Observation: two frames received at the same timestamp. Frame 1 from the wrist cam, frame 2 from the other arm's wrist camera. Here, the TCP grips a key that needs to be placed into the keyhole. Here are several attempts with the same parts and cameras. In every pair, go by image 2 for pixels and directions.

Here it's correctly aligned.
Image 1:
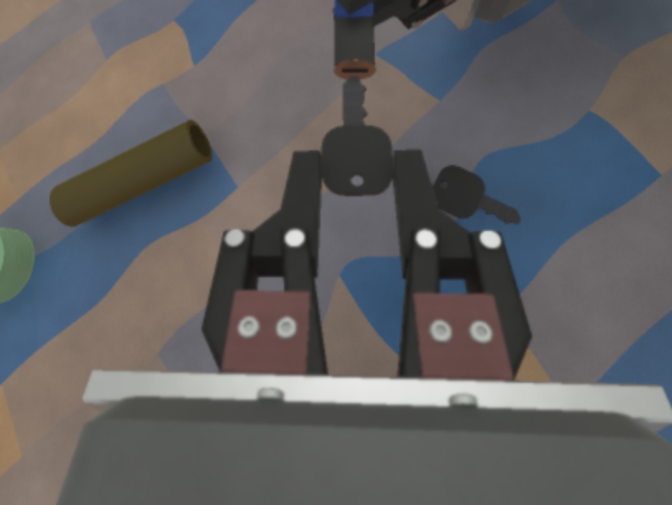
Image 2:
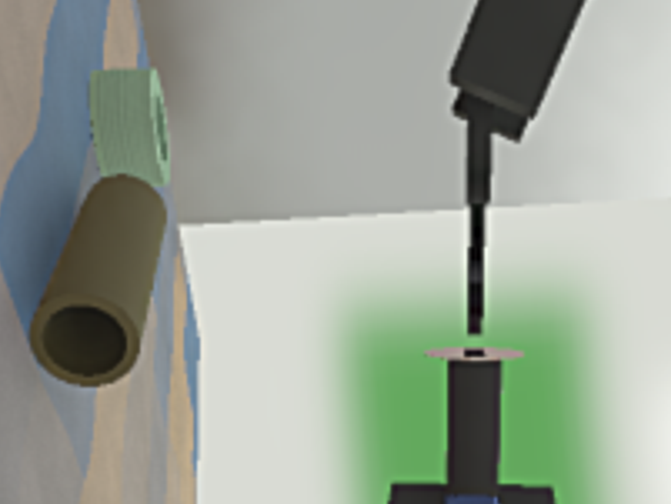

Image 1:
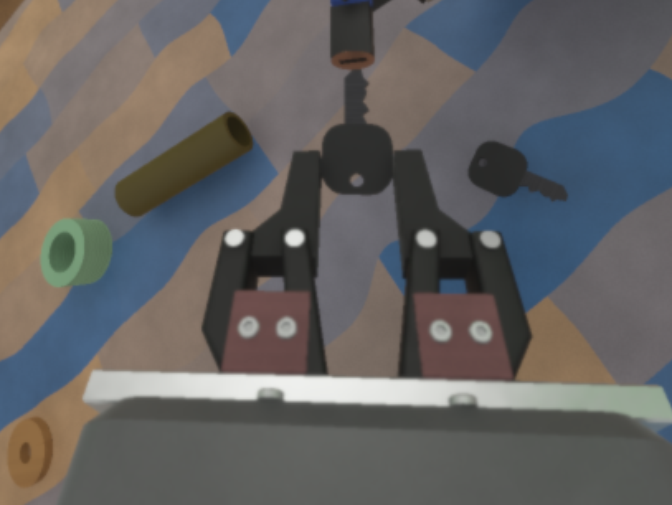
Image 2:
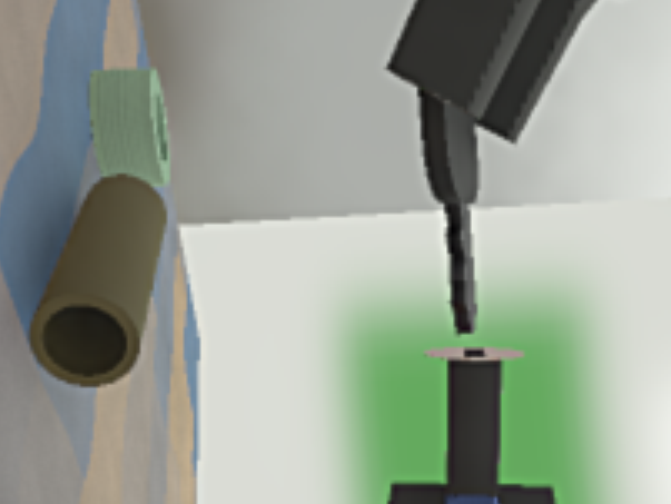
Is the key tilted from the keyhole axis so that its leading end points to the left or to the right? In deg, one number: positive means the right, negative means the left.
5

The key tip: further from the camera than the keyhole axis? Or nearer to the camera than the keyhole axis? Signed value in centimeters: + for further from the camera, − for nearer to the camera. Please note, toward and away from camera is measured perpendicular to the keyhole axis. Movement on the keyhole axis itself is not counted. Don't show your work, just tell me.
-0.11

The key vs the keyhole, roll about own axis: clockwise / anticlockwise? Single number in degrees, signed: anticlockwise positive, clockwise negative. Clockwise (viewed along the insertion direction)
-11

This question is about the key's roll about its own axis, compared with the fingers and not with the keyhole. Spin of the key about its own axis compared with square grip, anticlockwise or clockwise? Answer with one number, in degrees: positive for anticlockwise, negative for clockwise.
0

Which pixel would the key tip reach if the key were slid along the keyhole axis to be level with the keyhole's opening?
(464, 354)

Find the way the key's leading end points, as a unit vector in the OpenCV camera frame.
[0.08, 0.99, 0.12]

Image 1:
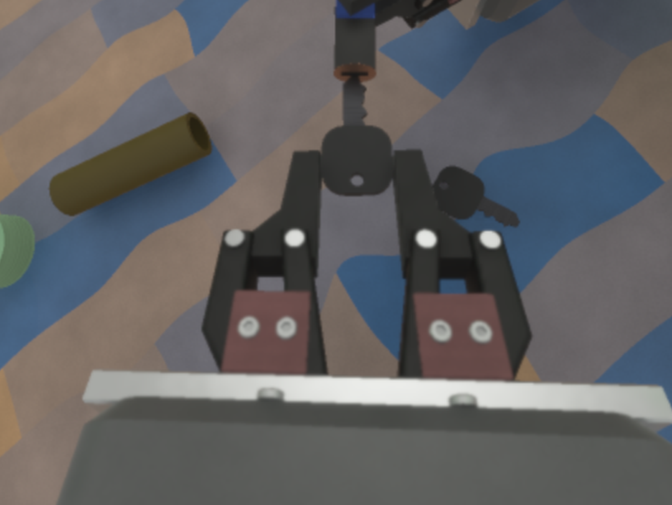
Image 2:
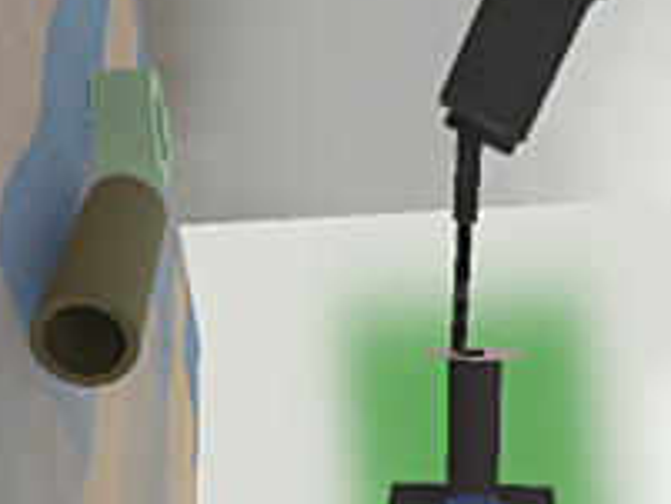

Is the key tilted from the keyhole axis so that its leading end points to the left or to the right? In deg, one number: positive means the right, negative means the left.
-2

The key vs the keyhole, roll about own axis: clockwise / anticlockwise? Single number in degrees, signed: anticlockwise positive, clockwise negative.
0

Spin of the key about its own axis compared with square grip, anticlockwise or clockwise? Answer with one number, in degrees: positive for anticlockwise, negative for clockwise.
0

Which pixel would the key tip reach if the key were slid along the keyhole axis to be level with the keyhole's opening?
(458, 353)

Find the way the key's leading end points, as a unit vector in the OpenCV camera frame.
[-0.04, 0.98, 0.21]

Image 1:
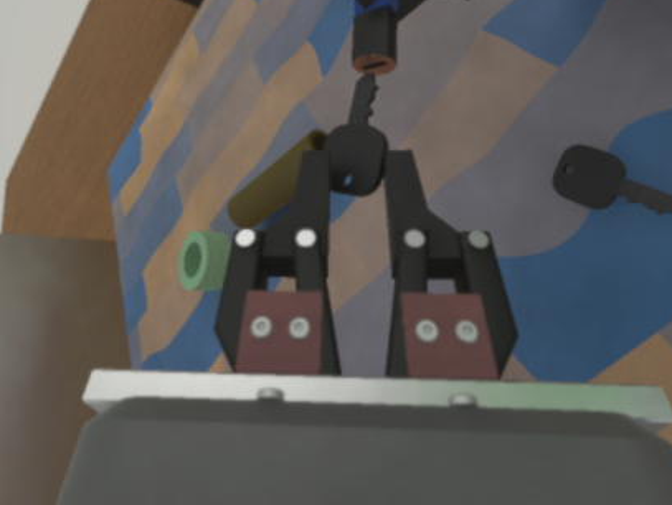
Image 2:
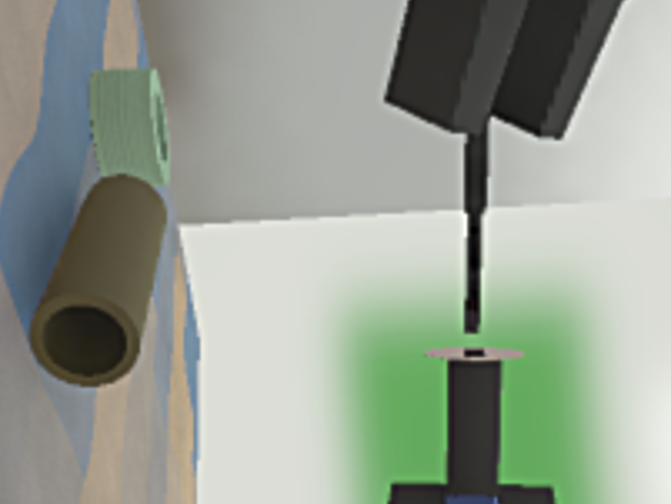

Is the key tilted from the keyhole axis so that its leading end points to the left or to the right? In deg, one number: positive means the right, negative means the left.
-1

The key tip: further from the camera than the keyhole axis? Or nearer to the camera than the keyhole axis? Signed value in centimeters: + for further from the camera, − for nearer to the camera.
0.15

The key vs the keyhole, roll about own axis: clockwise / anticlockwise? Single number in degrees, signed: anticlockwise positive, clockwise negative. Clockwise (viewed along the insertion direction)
-1

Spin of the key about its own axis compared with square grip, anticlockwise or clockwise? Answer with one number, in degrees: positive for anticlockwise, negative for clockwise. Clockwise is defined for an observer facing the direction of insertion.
31

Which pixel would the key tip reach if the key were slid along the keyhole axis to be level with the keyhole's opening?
(471, 352)

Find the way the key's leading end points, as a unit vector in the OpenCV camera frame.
[-0.03, 1.00, -0.01]

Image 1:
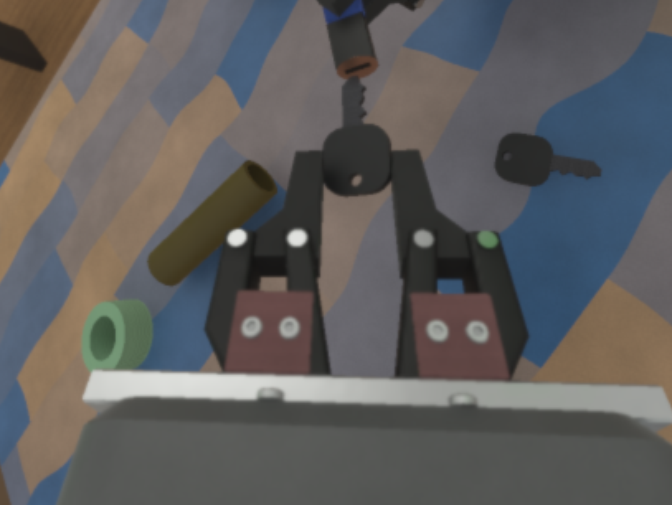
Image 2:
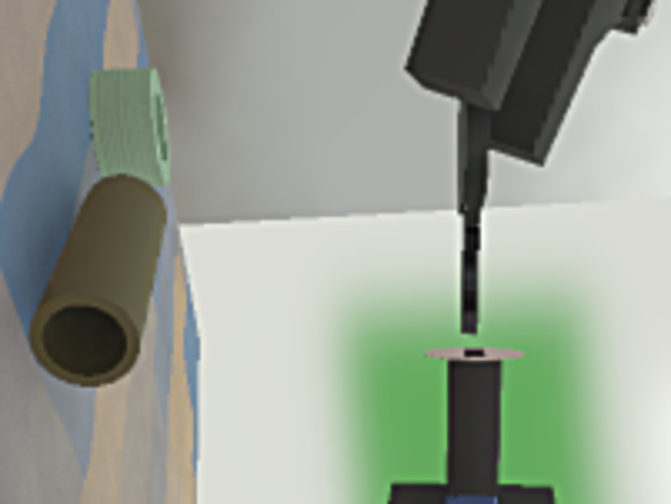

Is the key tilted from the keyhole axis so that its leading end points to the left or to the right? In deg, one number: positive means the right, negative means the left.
0

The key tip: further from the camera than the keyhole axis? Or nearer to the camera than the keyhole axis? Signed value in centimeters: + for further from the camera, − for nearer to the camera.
0.18

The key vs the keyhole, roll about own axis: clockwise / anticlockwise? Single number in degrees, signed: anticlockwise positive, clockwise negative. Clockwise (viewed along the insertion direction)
3

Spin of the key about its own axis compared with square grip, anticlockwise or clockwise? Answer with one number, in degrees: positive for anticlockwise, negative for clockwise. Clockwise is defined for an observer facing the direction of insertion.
20

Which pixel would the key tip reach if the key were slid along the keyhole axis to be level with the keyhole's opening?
(469, 351)

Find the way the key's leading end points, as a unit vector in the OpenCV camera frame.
[-0.02, 1.00, -0.01]
